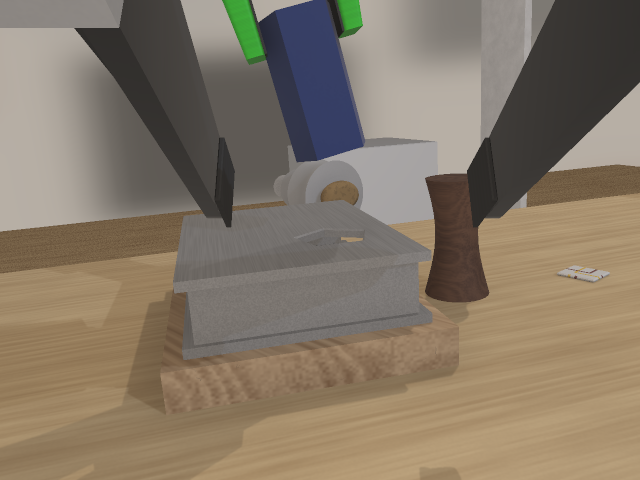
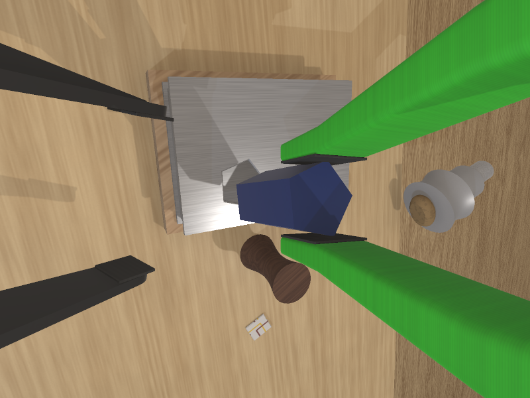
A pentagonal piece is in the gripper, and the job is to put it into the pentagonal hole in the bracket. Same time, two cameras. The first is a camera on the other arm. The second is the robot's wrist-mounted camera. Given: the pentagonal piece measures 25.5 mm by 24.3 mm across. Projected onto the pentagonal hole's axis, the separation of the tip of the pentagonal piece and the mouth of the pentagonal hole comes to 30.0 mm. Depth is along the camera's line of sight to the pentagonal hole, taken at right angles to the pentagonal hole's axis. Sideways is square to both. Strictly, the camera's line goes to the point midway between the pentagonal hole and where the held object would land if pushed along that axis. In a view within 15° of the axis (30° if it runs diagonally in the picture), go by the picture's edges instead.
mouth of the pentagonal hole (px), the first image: (332, 235)
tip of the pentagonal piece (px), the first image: (333, 152)
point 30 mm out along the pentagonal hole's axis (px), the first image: (327, 152)
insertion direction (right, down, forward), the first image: [0.06, 0.97, 0.24]
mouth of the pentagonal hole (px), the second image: (242, 184)
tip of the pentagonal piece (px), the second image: (260, 199)
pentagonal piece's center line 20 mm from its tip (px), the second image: (281, 199)
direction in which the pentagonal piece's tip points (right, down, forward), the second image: [-0.43, 0.00, 0.90]
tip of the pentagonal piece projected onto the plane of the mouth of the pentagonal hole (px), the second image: (237, 187)
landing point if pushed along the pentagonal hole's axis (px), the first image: (338, 237)
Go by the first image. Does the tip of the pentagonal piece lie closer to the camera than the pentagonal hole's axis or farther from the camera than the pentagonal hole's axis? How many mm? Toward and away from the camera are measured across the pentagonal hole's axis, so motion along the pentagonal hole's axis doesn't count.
3 mm closer
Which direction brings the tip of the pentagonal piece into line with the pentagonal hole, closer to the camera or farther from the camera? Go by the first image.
farther
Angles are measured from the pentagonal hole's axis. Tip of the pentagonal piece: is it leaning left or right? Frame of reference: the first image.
Right.
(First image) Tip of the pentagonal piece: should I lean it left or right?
Left.
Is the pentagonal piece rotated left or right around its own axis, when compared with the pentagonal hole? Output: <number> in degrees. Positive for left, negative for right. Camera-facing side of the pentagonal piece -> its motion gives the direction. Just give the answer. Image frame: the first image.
2
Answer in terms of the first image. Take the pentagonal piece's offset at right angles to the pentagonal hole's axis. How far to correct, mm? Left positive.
2 mm
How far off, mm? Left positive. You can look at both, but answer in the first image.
-2 mm
